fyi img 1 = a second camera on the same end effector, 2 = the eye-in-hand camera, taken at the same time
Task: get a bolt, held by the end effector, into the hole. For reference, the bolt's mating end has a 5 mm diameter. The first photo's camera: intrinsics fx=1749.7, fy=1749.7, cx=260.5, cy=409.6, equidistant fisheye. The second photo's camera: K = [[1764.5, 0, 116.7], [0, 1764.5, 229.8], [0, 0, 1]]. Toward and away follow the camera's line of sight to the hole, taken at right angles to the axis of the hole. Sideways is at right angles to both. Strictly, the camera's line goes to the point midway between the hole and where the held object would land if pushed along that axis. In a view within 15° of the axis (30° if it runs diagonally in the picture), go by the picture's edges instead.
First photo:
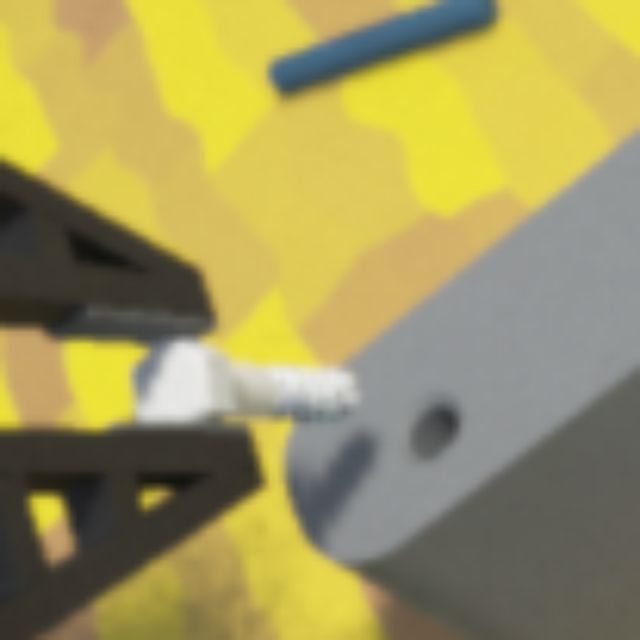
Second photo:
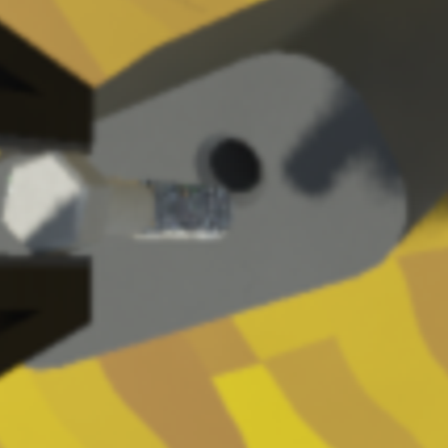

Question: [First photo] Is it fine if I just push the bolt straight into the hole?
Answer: No. Tilt the bolt's tail end 16 degrees toward the top of the picture and 20 degrees further from the camera, pivoting on its tip. Move the bolt 3 mm toward the top of the picture and 2 mm nearer to the camera. Then slide it straight in.
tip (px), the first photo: [335, 396]
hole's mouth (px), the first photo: [427, 428]
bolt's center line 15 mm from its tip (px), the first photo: [247, 392]
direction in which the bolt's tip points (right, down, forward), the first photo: [0.55, 0.02, 0.83]
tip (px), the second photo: [211, 212]
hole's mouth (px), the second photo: [230, 170]
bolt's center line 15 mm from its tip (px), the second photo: [123, 207]
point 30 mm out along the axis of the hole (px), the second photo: [74, 302]
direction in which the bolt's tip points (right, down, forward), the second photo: [0.55, 0.02, 0.83]
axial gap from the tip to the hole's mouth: 11 mm
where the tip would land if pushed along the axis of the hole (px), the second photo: [261, 169]
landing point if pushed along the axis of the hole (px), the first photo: [399, 440]
